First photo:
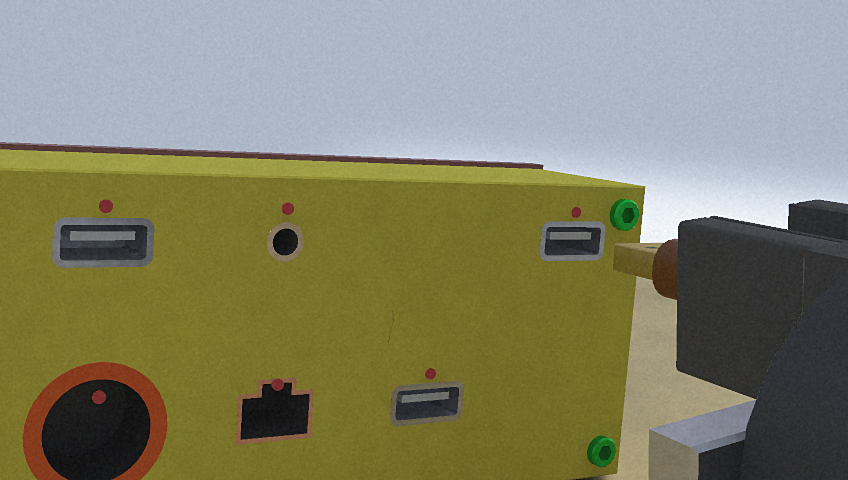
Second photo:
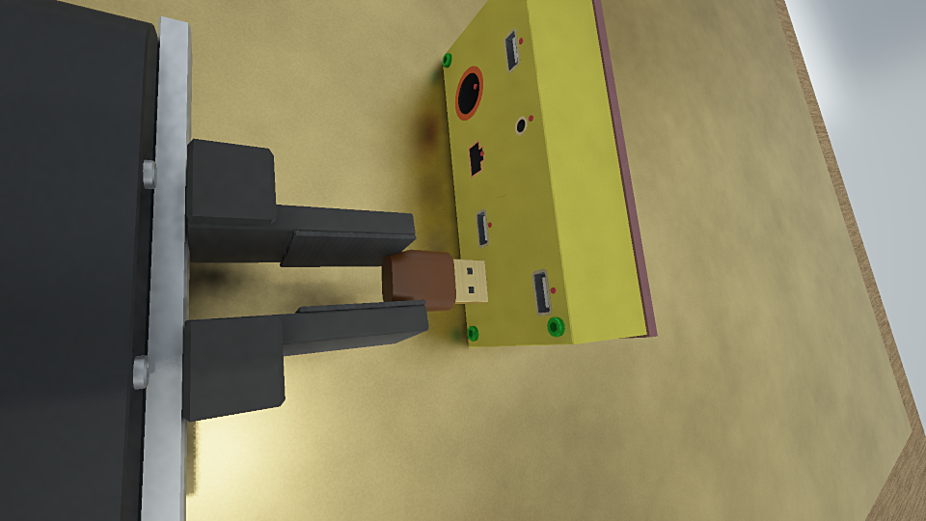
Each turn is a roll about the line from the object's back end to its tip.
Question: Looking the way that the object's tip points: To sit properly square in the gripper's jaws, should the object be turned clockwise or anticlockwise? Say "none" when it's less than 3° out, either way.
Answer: Anticlockwise
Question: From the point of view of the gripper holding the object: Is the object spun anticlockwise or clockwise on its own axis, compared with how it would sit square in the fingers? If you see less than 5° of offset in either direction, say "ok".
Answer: Clockwise
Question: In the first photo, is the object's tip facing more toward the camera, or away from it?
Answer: Away
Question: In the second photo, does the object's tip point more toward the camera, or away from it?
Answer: Away
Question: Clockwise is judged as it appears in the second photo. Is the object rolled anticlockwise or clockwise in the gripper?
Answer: Clockwise
